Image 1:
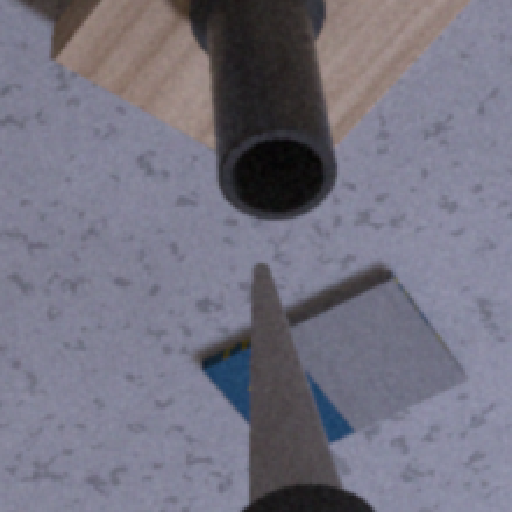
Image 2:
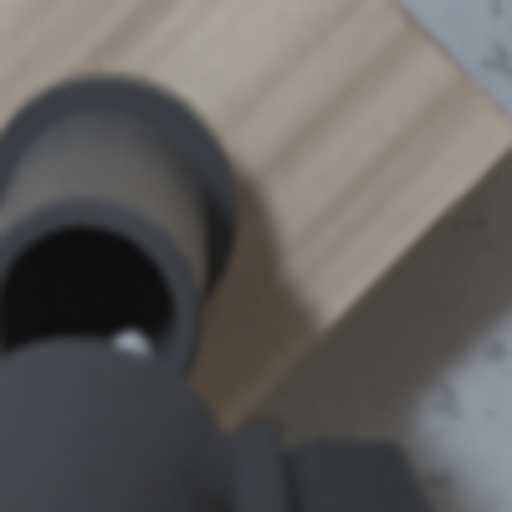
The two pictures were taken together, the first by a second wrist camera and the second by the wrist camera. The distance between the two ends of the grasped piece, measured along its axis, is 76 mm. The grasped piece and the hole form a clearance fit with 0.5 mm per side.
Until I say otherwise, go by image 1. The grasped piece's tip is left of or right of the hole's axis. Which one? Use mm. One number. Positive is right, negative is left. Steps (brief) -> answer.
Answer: Leading end at [261, 269], hole at [278, 176]
Gap along the axis ≈ 12.7 mm
Pushed straight in, it lands at [252, 187]
Its miss has a component of 26.7 px left
Scale that way ≈ 9.77 px/mm
Offset = 26.7 / 9.77 = 2.7 mm
So: -2.7

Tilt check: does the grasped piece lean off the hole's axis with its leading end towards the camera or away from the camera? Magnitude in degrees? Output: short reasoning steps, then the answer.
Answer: If it were straight, the grasped piece would be seen about 41° from end-on
It's seen about 43° from end-on
Its back end leans 43 - 41 = 2° away from the camera, so its leading end points towards the camera
So: Towards, 2 degrees

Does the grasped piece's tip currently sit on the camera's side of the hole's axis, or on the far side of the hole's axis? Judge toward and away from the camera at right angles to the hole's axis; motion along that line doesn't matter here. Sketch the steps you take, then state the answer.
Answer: Leading end at [261, 269], hole at [278, 176]
Gap along the axis ≈ 12.7 mm
Pushed straight in, it lands at [252, 187]
Its miss has a component of 8.4 px away from the camera
Scale that way ≈ 7.73 px/mm
Offset = 8.4 / 7.73 = 1.1 mm
So: Far side

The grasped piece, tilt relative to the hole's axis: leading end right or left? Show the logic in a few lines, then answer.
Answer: Leading end at [261, 269]
20 mm back along its center line: [285, 428]
If it were straight, that would be at [276, 425]
The difference has a component of 8.3 px right
At about 11.72 px/mm, that's 8.3 / 11.72 = 0.7 mm
Its back end leans asin(0.7 / 20) = 2° that way, so its leading end points left
So: Left
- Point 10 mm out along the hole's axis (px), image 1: [286, 239]
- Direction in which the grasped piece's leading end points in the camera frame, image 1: [-0.10, -0.55, 0.83]
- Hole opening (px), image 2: [85, 317]
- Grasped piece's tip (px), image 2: [131, 353]
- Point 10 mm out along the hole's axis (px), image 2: [76, 359]
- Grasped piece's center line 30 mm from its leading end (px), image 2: [86, 495]
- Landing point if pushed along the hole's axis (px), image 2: [138, 300]

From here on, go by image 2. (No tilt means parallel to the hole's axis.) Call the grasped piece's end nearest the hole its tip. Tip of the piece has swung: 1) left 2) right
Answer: 2
